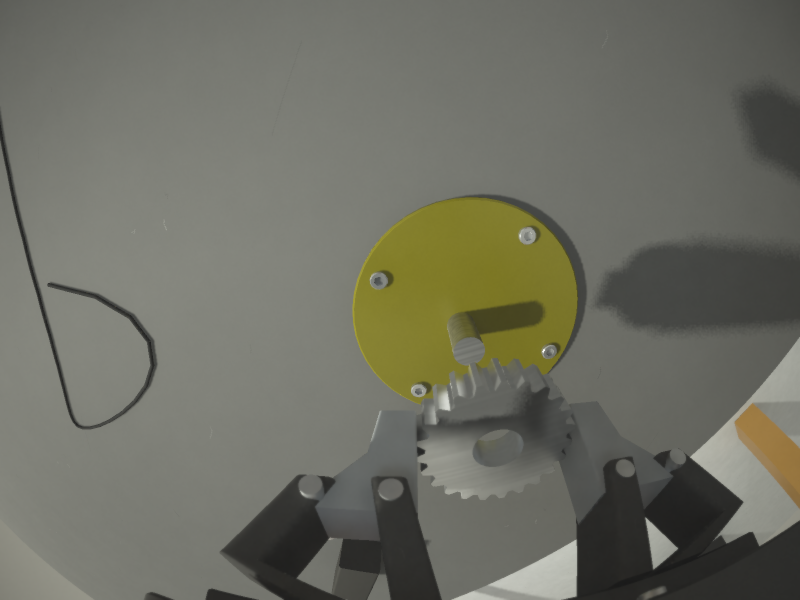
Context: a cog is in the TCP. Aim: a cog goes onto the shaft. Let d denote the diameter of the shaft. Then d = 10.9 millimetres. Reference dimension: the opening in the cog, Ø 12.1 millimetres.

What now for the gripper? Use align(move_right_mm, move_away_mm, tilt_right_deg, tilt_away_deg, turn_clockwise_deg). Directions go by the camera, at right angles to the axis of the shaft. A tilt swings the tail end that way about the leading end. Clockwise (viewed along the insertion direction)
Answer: align(0.0, -0.1, 0, 0, 0)
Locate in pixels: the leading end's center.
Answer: (490, 423)
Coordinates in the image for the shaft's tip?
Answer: (469, 351)
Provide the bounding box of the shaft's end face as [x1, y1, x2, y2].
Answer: [453, 337, 484, 365]
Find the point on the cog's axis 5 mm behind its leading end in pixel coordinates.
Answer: (494, 436)
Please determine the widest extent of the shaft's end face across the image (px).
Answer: 32
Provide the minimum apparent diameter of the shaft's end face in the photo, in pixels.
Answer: 28
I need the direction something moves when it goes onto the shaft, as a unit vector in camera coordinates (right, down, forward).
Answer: [0.02, -0.35, 0.94]
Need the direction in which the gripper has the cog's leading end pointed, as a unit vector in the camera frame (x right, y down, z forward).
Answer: [0.02, -0.35, 0.94]
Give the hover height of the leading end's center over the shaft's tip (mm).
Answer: 38.2
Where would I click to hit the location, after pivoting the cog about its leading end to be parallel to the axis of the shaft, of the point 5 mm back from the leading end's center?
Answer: (494, 436)
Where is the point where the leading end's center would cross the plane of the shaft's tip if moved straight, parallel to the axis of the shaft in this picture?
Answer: (469, 351)
